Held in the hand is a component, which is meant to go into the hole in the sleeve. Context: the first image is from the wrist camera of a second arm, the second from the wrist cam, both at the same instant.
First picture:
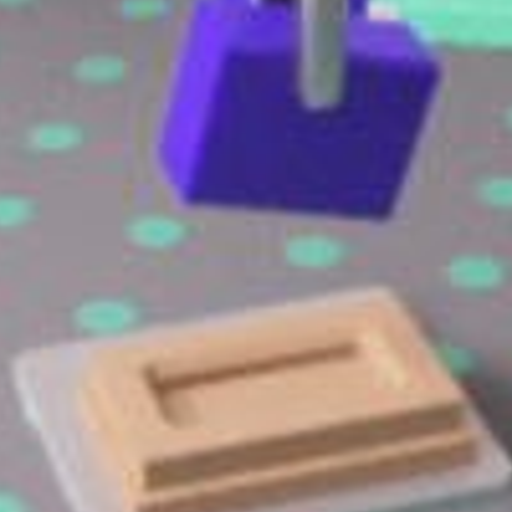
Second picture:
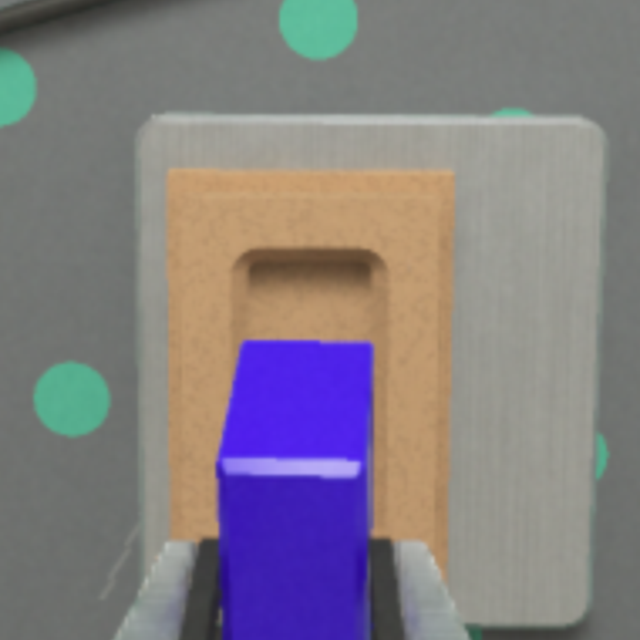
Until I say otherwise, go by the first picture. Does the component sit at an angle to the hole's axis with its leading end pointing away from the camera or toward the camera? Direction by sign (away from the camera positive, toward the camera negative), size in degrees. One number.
-2
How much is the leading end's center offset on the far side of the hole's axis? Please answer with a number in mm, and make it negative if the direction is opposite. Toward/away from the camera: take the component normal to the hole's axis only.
0
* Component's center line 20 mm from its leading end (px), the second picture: x=295, y=596
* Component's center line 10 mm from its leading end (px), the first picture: x=293, y=124
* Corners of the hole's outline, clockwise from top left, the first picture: x=151, y=368, x=363, y=329, x=397, y=380, x=179, y=422
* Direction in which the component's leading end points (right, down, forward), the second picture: [0.06, -0.43, 0.90]
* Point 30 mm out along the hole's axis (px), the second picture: x=307, y=481
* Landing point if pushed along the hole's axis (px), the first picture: x=272, y=374
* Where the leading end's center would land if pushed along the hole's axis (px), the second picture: x=310, y=404
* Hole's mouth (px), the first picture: x=273, y=374
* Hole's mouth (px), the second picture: x=309, y=404
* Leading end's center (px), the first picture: x=273, y=193
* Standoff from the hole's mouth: 28 mm
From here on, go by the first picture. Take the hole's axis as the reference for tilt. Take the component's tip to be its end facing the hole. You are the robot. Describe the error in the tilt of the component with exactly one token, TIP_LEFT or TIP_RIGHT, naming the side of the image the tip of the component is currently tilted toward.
TIP_LEFT
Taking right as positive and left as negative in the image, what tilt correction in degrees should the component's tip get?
16°
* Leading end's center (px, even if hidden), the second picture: x=309, y=475
